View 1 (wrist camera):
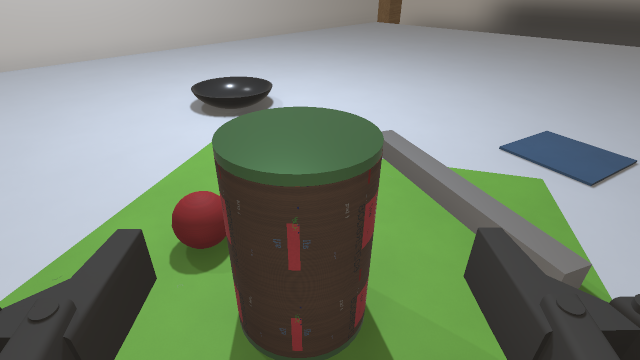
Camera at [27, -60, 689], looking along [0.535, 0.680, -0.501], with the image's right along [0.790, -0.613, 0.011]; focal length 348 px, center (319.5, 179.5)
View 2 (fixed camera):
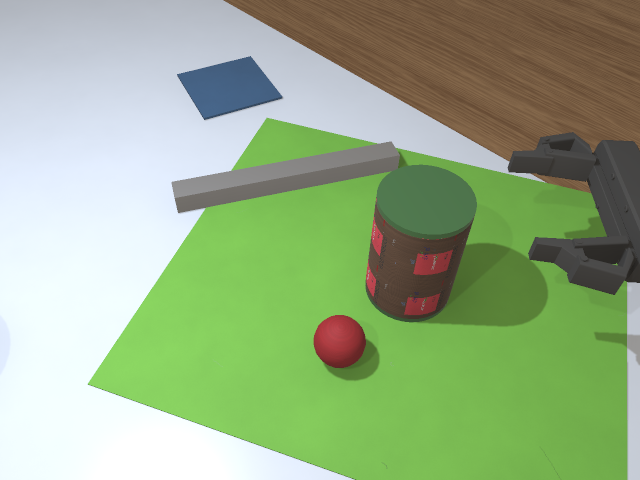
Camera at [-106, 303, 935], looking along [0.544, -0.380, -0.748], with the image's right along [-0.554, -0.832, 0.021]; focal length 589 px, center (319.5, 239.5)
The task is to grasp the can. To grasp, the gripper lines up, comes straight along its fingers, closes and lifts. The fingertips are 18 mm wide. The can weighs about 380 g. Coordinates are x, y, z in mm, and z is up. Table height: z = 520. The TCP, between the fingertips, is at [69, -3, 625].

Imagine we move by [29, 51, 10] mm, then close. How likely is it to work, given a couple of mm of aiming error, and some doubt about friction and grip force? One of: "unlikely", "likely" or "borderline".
borderline
